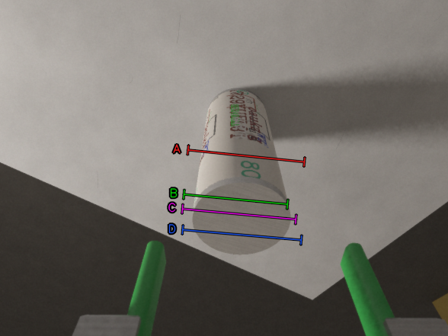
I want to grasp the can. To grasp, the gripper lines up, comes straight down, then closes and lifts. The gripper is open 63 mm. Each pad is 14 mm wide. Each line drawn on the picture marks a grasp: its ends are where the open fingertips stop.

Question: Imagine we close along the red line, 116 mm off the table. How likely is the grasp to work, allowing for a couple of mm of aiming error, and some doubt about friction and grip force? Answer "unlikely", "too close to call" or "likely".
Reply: unlikely
